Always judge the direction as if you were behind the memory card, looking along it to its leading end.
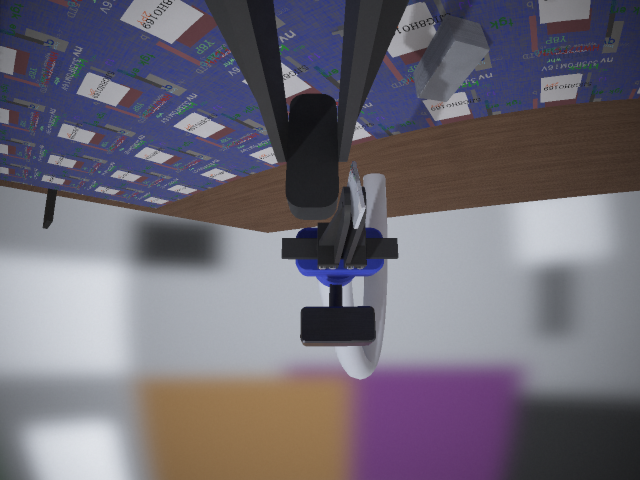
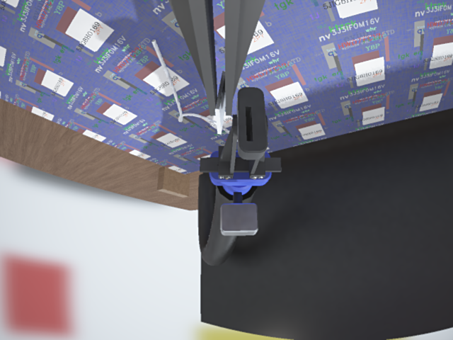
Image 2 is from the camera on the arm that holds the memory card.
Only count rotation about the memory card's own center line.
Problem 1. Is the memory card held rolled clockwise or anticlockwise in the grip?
clockwise

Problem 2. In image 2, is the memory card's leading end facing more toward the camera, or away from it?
away
